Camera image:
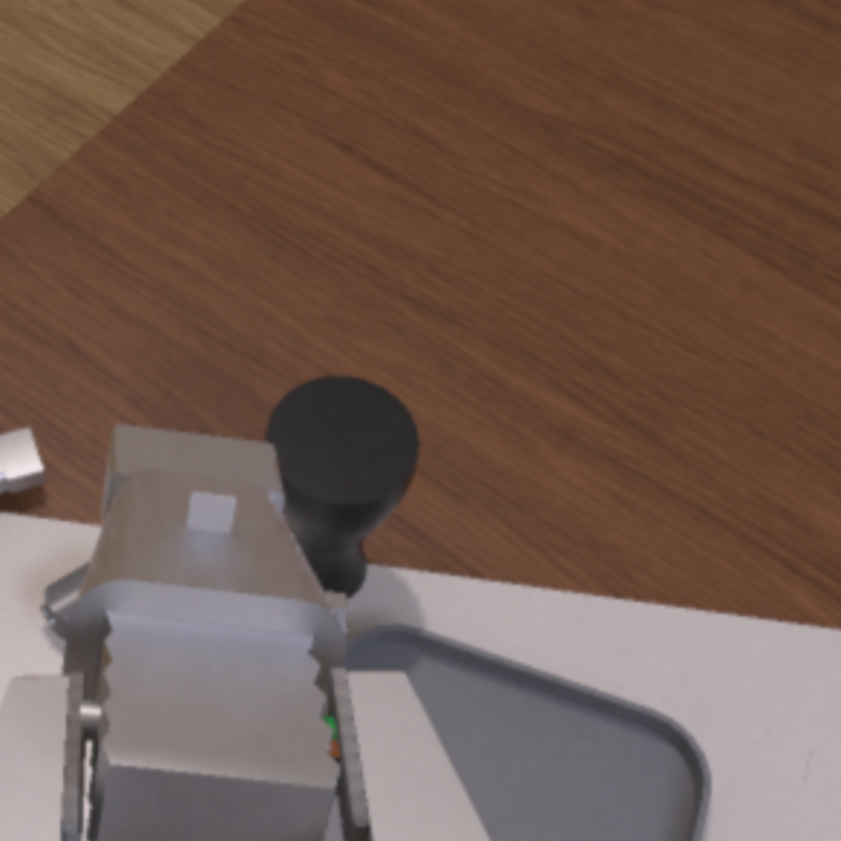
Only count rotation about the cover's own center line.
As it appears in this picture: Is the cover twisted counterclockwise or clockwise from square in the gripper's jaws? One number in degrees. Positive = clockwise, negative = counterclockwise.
9

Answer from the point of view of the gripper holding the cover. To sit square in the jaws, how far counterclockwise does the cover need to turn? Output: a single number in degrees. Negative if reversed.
9
